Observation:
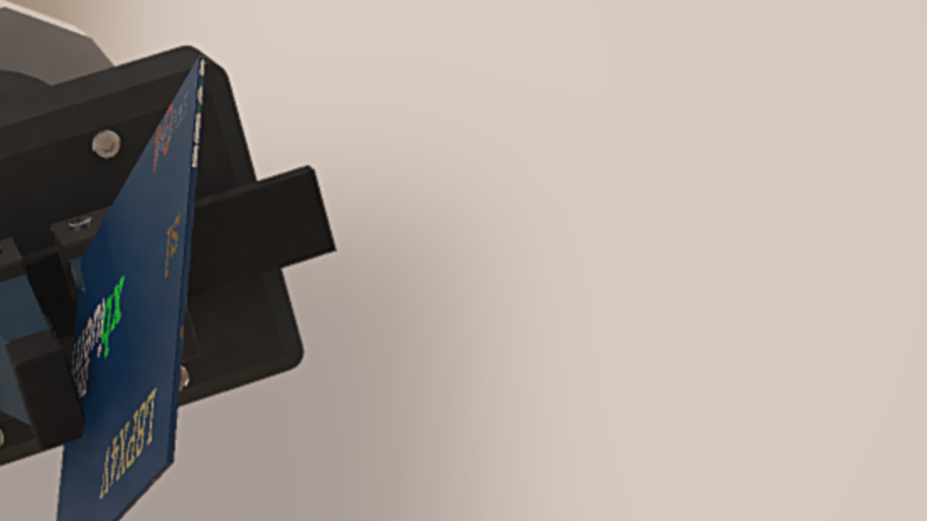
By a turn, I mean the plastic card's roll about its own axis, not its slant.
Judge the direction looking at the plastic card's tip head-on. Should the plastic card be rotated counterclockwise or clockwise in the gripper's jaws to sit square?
Counterclockwise
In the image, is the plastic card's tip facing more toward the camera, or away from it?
Toward
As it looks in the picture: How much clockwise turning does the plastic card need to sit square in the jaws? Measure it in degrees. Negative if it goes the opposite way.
-23.6
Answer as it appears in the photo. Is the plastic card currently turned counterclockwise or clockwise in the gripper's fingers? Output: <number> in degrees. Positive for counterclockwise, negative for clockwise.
-23.6
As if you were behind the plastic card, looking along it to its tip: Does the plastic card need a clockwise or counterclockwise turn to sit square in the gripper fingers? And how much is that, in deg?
23.6° clockwise
